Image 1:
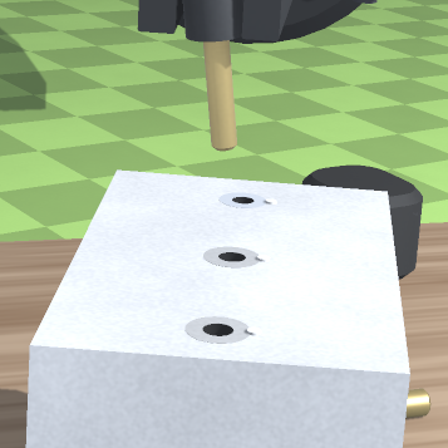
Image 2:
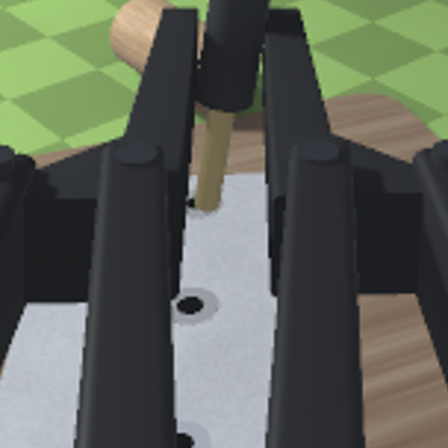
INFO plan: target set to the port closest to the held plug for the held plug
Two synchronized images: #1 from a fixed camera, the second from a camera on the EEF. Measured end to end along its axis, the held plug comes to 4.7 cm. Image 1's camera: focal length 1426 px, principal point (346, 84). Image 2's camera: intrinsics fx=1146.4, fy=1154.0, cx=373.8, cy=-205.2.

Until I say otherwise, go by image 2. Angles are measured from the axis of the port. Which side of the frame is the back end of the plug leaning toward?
Right

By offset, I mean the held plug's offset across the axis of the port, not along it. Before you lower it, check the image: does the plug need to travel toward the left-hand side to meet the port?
Yes

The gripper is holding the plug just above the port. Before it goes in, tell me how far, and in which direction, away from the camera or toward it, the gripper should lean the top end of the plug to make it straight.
1.7 degrees, toward the camera

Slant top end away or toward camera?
toward
